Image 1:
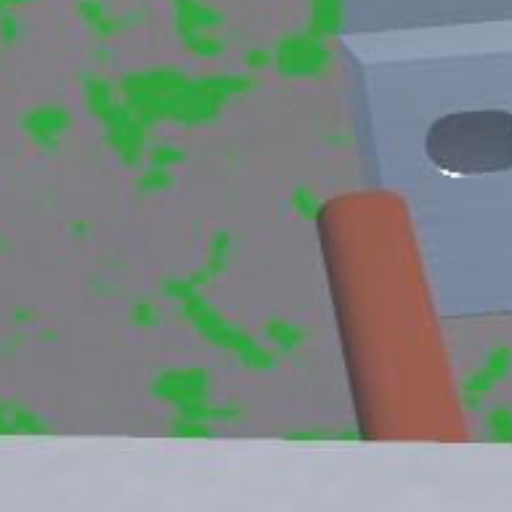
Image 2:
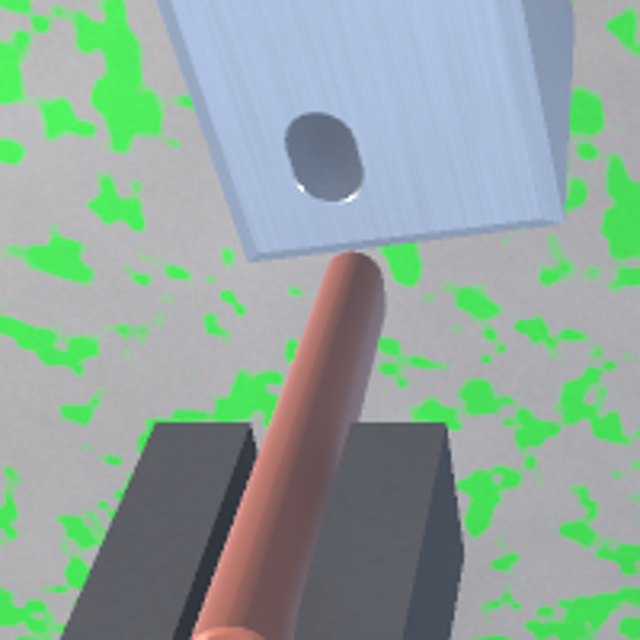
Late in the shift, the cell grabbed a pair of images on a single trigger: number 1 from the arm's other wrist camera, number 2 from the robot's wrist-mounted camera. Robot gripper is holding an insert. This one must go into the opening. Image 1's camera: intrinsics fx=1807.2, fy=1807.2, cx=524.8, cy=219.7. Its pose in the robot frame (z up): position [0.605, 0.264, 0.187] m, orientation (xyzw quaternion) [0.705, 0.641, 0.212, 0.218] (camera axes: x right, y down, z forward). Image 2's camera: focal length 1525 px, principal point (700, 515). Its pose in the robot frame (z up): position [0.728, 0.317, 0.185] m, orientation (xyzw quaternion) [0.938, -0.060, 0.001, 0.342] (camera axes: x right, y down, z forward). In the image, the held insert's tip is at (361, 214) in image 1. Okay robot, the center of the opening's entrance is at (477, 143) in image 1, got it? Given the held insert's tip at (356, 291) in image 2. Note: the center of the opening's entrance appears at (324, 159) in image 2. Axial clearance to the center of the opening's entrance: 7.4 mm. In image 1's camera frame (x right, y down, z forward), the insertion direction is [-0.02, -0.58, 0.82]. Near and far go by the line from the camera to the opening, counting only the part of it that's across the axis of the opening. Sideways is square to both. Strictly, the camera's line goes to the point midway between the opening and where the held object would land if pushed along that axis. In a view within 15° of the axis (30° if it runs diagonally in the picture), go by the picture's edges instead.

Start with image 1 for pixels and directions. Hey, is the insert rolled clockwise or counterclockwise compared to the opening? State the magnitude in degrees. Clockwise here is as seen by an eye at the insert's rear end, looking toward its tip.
Clockwise, 6°

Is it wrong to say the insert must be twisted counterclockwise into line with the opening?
No
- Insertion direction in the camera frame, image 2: [-0.04, -0.64, 0.77]
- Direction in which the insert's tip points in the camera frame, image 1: [-0.21, -0.61, 0.76]
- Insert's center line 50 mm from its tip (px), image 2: (275, 558)

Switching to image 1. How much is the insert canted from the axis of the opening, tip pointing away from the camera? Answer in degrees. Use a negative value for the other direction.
-2
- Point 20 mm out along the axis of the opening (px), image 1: (476, 281)
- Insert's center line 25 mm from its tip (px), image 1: (409, 416)

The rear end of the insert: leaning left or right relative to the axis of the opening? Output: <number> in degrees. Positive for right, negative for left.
+11
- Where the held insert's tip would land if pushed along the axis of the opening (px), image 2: (366, 250)
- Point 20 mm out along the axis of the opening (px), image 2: (289, 269)

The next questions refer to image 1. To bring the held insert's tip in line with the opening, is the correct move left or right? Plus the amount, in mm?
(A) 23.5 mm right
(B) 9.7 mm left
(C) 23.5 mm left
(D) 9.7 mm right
D

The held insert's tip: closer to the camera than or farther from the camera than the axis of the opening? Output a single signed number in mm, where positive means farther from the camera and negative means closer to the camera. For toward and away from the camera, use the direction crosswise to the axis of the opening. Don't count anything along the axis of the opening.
+3.0

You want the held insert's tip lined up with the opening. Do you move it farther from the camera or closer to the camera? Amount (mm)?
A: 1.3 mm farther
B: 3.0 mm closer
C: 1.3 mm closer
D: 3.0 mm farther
B
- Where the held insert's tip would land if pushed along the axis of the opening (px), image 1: (366, 166)
